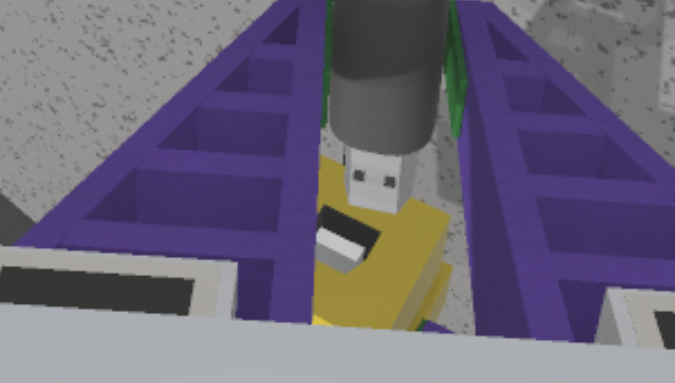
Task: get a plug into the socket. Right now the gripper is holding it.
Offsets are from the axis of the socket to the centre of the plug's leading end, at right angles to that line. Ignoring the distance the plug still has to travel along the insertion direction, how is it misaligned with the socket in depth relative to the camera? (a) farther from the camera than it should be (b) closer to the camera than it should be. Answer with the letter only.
b
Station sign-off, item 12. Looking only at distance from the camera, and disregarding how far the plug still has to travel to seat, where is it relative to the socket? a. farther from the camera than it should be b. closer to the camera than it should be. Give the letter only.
b
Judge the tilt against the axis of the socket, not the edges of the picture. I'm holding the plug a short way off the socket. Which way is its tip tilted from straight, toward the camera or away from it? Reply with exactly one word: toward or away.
toward
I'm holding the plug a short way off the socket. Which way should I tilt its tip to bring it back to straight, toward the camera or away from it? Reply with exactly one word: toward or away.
away
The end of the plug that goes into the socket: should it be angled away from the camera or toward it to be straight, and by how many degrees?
Away from the camera, 4°
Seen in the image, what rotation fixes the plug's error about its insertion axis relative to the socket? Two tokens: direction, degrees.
clockwise 15
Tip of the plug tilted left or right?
Right
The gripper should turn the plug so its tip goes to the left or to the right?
So the tip goes to the left.
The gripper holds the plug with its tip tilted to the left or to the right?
The tip is tilted to the right.
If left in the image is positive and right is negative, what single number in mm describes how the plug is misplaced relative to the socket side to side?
-4.0 mm
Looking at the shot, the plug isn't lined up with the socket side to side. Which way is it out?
Right
